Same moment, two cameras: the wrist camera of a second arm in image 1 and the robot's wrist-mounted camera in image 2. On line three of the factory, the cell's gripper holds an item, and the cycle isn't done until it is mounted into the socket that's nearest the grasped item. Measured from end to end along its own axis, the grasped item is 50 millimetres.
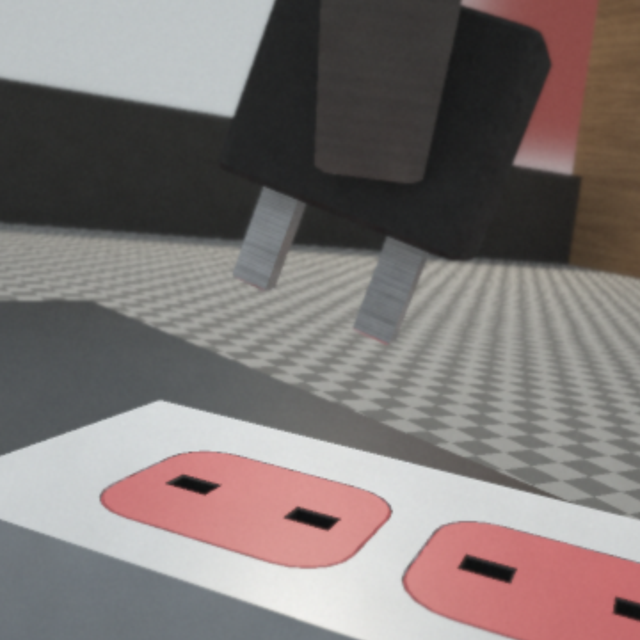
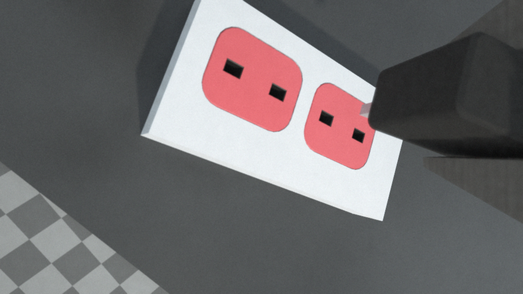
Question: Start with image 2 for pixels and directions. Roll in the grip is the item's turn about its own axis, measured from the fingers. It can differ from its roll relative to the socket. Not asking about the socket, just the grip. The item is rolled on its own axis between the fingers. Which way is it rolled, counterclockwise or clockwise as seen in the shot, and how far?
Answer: Clockwise, 17°
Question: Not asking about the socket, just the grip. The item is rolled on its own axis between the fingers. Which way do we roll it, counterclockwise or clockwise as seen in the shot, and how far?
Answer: Counterclockwise, 17°
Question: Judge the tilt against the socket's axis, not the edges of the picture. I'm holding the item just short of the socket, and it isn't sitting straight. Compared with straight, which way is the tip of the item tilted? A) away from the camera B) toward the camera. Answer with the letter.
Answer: A
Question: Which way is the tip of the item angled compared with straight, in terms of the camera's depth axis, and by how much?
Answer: Away from the camera, 13°
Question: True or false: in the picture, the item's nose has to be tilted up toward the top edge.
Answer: True
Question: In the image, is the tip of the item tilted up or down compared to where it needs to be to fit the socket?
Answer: down
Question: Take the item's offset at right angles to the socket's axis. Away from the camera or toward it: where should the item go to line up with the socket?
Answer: Away from it
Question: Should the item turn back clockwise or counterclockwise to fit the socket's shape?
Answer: clockwise
